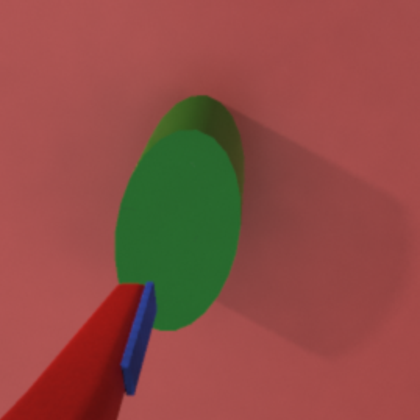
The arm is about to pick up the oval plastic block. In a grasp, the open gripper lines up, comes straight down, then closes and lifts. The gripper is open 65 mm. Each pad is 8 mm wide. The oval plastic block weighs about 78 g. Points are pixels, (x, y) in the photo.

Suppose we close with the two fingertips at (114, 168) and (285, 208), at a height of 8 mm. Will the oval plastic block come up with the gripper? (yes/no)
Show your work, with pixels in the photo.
Way in: clear.
The fingers overlap it by 25 mm from their tips.
Width at the pads: 40 mm
Once gripped, the pads press on it head-on.
Weight: about 78 g
Center of mass: (183, 215), 8 mm horizontally from the middle of where it's gripped
The pads can hold that.
Answer: yes
